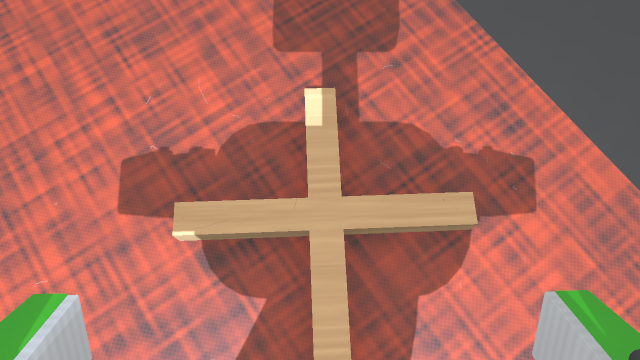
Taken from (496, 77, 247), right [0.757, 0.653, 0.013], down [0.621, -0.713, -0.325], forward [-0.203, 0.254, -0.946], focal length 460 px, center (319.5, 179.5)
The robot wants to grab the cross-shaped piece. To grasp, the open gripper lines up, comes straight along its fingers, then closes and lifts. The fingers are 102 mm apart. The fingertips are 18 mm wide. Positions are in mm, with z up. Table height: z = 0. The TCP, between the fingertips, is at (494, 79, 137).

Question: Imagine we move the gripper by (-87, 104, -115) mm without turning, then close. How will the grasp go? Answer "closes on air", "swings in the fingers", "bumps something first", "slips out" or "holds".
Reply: closes on air

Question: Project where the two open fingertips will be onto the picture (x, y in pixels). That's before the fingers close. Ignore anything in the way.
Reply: (226, 77) and (409, 77)

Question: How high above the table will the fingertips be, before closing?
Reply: 22 mm

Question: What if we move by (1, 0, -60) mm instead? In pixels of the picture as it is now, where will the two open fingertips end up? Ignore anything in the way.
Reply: (169, 333) and (461, 330)

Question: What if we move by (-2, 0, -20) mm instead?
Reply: (116, 322) and (496, 319)
